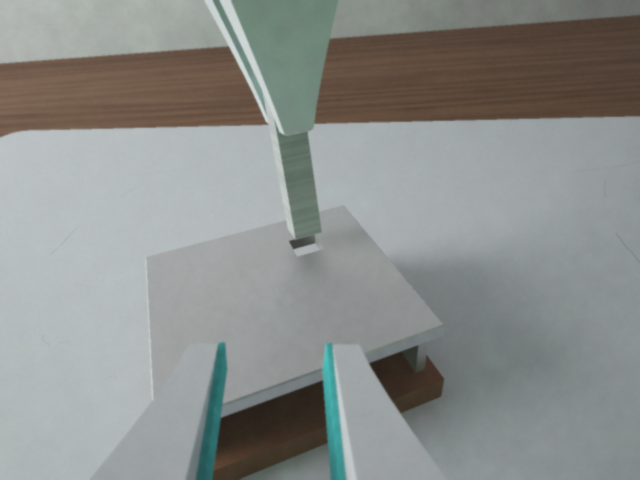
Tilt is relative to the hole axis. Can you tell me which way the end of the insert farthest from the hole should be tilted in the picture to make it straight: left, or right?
Right
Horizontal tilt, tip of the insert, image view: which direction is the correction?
Left
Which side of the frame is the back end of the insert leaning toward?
Left
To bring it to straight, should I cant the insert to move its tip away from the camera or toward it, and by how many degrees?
Tip away from the camera, 8°
